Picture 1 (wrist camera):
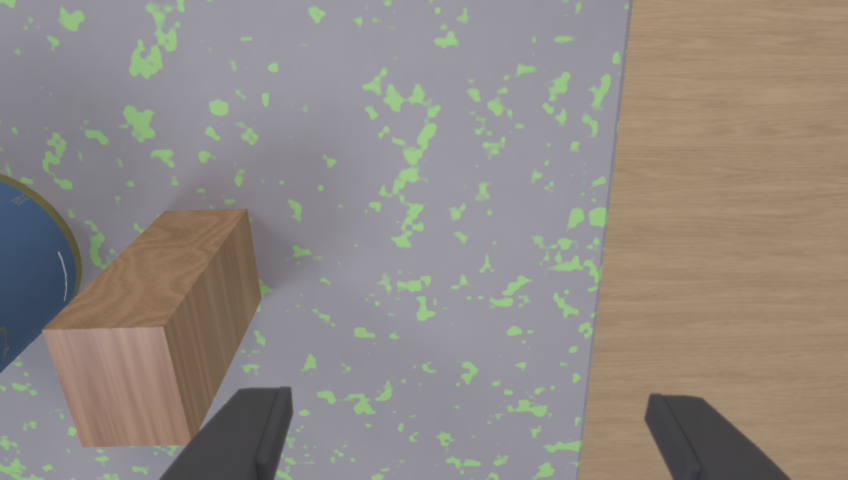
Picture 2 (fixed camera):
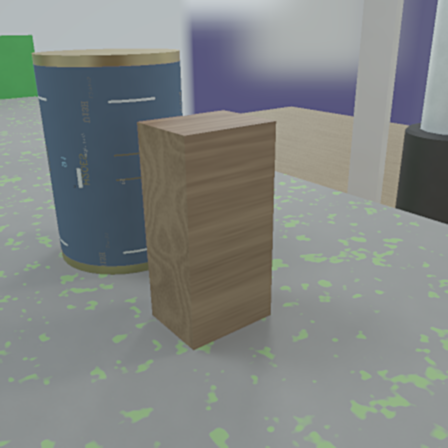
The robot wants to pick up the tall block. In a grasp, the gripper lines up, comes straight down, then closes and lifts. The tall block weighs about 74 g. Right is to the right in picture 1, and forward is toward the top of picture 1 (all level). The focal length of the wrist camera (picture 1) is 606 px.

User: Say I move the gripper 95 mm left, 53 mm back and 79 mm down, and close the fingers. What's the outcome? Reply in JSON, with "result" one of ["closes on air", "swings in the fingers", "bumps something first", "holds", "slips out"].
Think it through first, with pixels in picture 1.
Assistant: Open fingertips: [67, 369] and [257, 372]
Their height above the table: 63 mm
Way in: clear.
The fingers overlap it by 24 mm from their tips.
Width at the pads: 33 mm
Once gripped, the pads press on it head-on.
Weight: about 74 g
Center of mass: [176, 311], 11 mm horizontally from the middle of where it's gripped
The pads can hold that.
Answer: {"result": "holds"}

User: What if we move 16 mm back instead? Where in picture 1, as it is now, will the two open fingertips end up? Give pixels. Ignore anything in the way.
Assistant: [302, 466] and [634, 472]
